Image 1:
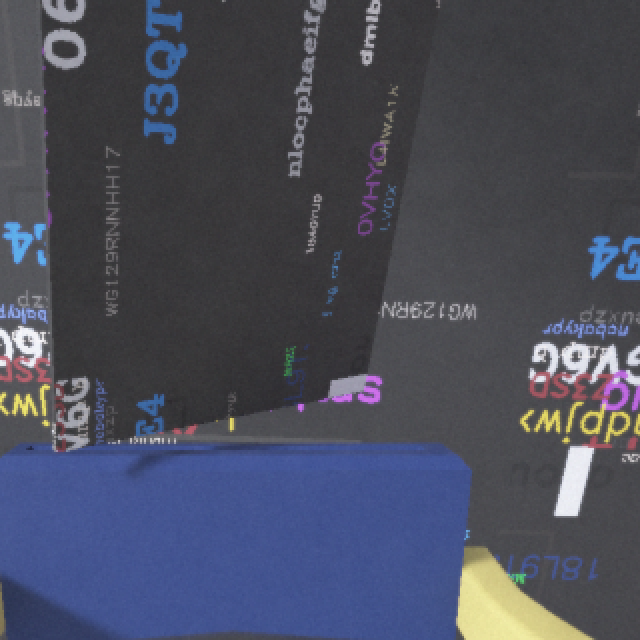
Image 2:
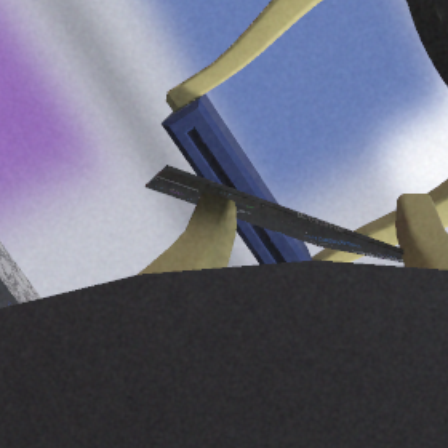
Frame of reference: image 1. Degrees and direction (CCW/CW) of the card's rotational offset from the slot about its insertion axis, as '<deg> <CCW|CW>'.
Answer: 37 CCW
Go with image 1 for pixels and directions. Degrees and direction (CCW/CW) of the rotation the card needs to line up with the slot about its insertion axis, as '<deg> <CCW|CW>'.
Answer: 37 CW
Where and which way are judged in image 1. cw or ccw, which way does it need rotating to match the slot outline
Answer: cw
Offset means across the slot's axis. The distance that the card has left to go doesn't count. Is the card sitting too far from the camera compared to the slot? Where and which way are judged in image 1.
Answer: Yes
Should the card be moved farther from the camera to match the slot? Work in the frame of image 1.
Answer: No
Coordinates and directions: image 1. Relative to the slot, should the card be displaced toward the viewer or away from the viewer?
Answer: Toward the viewer
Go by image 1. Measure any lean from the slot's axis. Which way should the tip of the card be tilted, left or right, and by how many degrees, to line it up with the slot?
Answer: Right, 6 degrees
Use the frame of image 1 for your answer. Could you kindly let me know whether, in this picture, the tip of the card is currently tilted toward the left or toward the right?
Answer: The tip is tilted toward the left.
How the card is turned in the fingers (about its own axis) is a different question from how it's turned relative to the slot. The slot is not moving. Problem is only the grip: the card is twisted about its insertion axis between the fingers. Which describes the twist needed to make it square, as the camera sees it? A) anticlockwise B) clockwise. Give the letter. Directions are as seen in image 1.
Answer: A
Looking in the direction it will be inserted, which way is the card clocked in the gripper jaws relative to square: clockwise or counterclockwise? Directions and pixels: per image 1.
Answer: Clockwise
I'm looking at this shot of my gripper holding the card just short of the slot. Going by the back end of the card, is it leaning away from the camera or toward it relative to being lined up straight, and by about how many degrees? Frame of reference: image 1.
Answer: Toward the camera, 15°
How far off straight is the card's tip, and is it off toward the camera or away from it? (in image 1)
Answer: 15°, away from the camera
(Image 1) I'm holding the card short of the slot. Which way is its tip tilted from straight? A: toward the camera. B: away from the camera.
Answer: B
